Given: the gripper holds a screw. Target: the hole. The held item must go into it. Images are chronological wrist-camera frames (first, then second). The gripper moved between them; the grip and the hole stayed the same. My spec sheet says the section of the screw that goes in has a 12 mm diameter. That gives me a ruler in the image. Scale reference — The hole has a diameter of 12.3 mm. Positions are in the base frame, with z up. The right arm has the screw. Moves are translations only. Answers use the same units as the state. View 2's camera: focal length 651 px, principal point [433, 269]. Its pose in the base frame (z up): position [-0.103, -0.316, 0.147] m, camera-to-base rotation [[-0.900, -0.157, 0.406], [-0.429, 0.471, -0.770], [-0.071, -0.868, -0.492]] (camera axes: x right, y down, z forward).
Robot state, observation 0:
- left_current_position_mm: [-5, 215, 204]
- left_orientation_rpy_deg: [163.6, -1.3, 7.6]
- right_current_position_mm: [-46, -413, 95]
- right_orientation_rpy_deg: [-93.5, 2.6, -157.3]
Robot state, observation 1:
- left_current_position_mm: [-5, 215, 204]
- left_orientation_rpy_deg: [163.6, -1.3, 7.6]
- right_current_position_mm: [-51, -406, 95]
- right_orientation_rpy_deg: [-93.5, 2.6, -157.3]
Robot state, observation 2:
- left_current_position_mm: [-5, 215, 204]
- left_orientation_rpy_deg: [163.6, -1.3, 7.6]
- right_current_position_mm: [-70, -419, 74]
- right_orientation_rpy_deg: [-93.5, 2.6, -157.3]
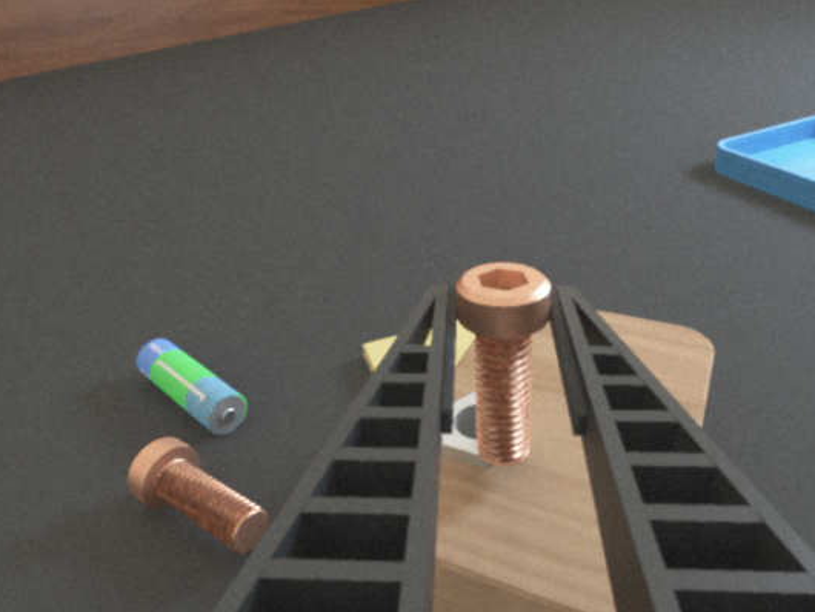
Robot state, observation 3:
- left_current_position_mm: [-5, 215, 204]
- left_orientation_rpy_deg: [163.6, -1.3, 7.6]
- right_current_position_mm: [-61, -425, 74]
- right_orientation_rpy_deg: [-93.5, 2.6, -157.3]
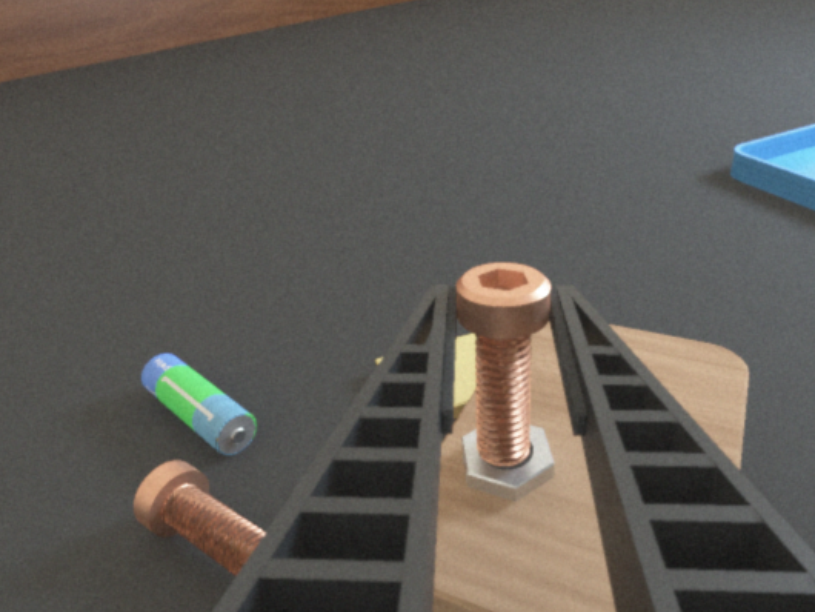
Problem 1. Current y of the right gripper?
-425
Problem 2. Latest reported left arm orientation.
[163.6, -1.3, 7.6]
